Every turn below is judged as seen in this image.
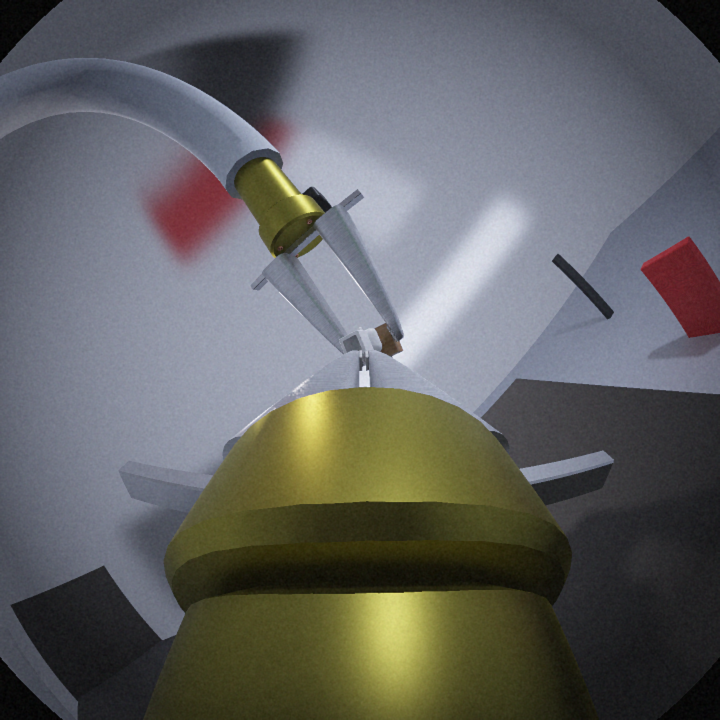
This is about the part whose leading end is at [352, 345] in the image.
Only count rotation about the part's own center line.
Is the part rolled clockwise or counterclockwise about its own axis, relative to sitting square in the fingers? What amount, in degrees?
Clockwise, 11 degrees
